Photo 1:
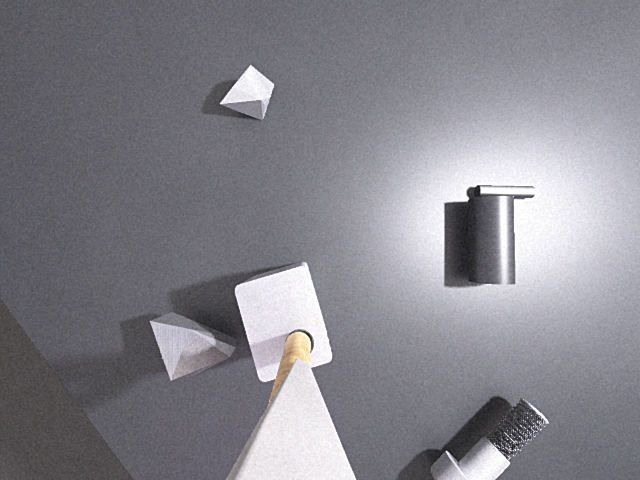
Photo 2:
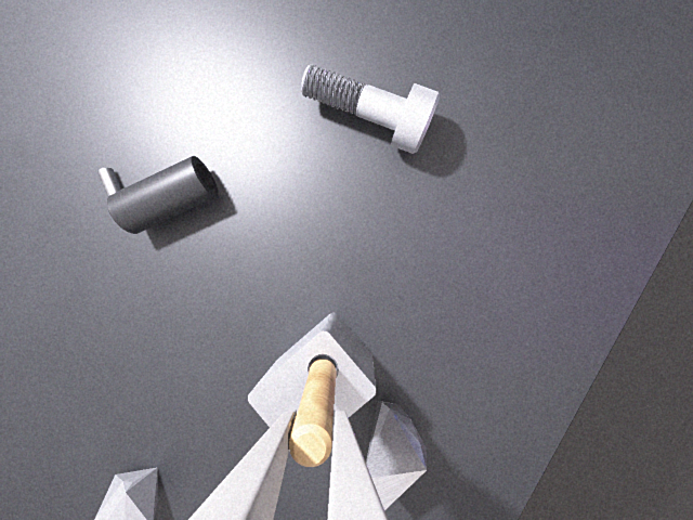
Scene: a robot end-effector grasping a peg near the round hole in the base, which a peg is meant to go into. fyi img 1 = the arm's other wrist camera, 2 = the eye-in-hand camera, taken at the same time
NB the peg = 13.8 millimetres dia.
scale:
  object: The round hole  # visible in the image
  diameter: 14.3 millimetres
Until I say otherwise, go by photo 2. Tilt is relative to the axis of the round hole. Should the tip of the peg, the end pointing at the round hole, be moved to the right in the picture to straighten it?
Yes
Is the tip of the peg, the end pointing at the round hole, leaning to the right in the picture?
No
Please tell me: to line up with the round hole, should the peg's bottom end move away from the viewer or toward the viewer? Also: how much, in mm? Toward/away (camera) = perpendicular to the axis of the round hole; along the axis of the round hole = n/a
toward, 0.8 mm
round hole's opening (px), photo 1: (299, 343)
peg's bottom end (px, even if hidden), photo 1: (298, 343)
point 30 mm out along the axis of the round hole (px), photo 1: (298, 363)
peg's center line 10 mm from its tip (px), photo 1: (297, 349)
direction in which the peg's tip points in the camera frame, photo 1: [0.00, 0.00, 1.00]
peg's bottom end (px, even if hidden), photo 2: (323, 371)
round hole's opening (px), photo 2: (323, 369)
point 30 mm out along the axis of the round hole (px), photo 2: (314, 393)
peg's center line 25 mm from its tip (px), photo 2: (319, 392)
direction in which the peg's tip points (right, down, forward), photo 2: [0.00, 0.00, 1.00]
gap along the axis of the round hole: 0.5 mm
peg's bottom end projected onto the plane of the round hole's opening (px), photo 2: (323, 371)
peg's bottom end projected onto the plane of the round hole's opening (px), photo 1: (298, 342)
